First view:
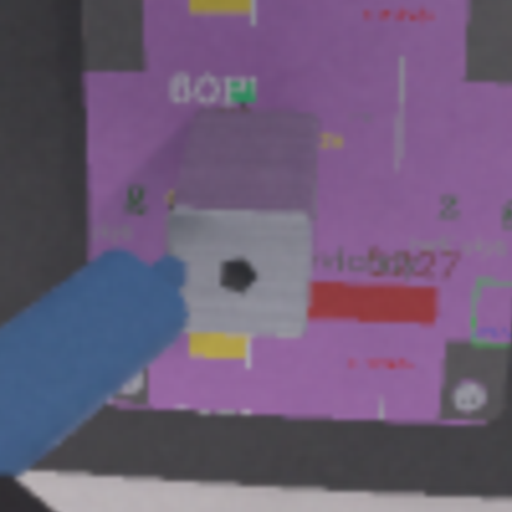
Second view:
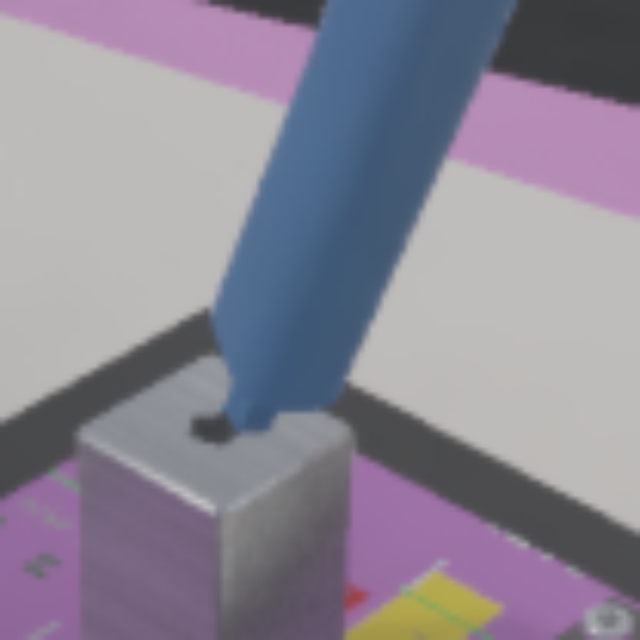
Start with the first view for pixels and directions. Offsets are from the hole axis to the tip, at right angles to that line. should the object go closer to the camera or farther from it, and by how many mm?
farther from the camera, 2.5 mm
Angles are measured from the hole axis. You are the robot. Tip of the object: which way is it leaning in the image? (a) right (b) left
a
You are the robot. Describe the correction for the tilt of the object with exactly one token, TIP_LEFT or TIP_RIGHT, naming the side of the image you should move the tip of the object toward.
TIP_LEFT
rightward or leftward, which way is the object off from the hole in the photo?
leftward
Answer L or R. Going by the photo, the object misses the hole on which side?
L
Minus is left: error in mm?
-7.6 mm
